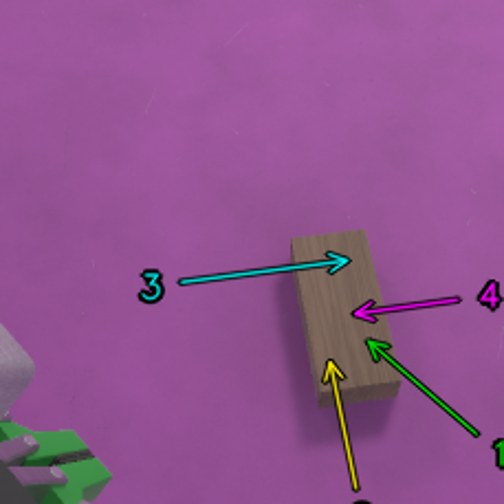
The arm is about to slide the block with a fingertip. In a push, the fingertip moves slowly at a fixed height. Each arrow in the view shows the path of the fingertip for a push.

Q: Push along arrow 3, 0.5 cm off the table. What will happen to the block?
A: It slides, and turns clockwise by about 40° (seen from above).
